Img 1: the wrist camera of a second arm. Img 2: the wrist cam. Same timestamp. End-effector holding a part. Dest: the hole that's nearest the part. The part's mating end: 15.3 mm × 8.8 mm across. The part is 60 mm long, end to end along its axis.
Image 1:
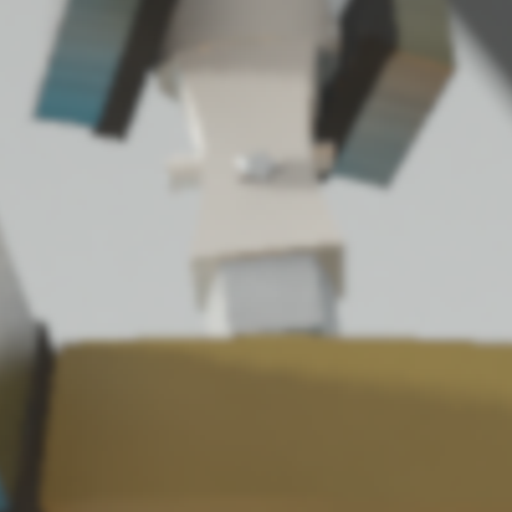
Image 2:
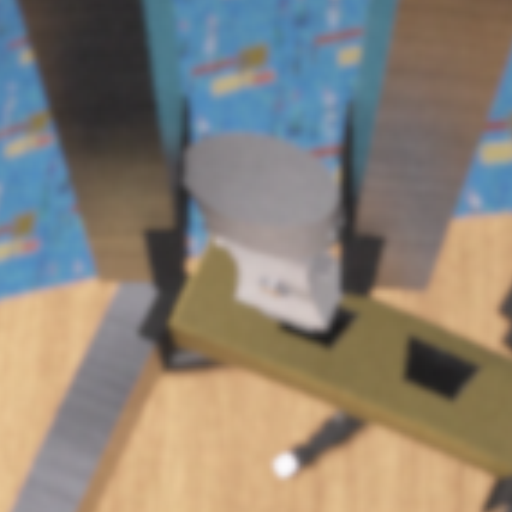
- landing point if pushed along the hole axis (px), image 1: (274, 387)

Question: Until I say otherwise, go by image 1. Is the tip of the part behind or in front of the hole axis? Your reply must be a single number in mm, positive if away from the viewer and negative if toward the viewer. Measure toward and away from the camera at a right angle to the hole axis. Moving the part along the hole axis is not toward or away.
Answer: +0.6
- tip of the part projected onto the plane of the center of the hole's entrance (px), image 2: (296, 309)
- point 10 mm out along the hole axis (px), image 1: (312, 316)

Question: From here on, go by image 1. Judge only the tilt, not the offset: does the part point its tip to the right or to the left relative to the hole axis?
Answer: right

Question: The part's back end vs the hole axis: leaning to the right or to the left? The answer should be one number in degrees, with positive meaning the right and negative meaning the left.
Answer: -8
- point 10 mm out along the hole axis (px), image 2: (316, 306)

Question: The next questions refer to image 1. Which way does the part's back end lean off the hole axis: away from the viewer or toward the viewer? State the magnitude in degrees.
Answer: away, 1°

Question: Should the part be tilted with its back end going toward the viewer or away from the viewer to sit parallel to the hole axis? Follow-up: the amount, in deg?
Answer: toward, 1°

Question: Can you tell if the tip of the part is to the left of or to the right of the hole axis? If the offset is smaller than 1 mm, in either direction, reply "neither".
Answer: left

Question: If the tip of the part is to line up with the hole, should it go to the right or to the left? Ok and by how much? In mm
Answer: right, 3.8 mm
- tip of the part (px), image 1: (276, 349)
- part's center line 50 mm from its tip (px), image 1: (245, 55)
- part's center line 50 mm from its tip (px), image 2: (266, 204)
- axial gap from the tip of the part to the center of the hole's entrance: 5.4 mm
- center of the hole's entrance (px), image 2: (313, 318)
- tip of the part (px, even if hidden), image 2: (297, 303)
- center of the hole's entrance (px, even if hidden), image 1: (309, 386)

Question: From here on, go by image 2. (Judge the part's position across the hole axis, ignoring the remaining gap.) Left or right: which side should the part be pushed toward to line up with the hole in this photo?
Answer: right

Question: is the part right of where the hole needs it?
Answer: no

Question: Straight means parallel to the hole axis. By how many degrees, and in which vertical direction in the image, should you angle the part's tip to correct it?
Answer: 3° up

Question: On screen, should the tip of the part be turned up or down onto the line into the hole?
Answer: up

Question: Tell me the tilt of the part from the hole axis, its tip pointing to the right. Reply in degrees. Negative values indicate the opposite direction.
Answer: +7

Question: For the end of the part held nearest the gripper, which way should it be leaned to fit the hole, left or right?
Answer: right
